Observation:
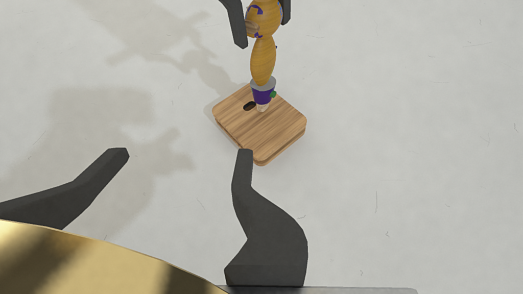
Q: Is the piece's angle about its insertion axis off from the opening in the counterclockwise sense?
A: Yes.
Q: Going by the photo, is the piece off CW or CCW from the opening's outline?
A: It's off 15° CCW.
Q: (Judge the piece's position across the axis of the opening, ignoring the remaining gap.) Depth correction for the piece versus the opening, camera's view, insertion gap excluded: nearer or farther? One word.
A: farther
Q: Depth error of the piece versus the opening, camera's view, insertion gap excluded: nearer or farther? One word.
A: nearer
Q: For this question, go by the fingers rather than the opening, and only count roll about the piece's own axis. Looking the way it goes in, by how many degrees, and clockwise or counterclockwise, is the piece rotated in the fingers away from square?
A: It's rotated 15° counterclockwise away from square.
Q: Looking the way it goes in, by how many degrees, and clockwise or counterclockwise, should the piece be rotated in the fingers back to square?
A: It should be rotated 15° clockwise back to square.
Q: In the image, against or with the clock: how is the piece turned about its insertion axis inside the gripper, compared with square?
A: against the clock
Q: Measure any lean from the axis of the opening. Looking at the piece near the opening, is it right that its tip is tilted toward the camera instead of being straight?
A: Yes
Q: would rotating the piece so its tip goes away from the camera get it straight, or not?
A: yes
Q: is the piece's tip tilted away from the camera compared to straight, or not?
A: no
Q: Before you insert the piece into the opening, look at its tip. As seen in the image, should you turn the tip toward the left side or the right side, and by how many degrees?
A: The right side, 6 degrees
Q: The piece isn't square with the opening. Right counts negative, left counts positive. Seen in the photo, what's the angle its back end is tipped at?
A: -6°
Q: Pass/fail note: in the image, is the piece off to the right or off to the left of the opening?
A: Off to the right
